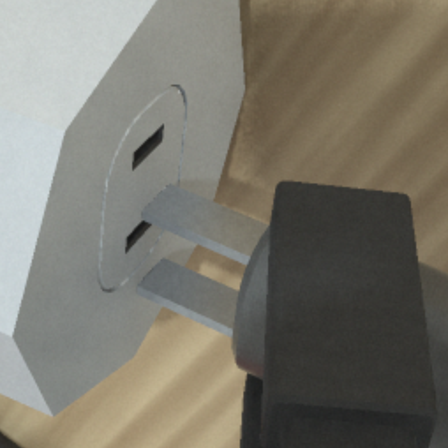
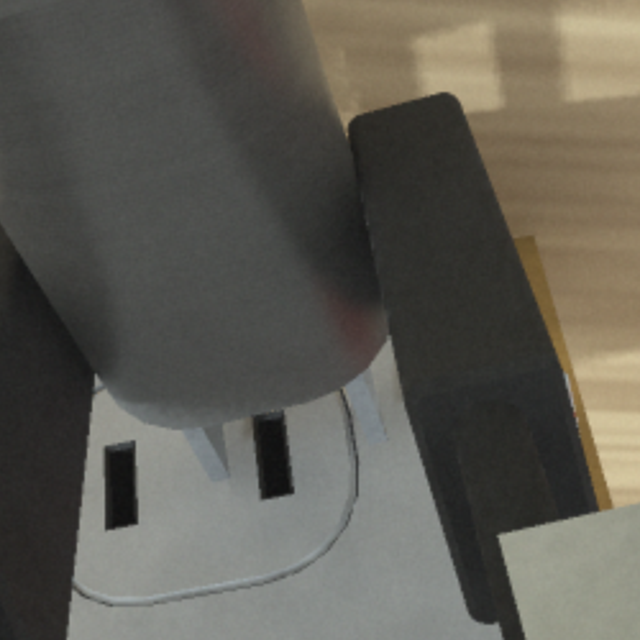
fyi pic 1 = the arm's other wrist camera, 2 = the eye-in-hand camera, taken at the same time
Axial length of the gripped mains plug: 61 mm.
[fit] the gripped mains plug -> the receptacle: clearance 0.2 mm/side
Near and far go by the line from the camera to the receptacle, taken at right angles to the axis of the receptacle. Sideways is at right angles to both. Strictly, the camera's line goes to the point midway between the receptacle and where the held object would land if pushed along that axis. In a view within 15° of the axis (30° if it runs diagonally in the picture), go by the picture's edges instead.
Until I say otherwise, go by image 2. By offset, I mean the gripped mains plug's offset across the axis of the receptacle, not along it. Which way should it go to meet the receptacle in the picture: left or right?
Left
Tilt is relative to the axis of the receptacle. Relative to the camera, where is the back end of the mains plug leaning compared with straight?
Toward the camera
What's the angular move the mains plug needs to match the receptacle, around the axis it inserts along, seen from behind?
3 degrees clockwise
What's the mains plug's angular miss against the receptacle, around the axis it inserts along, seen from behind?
3 degrees counterclockwise
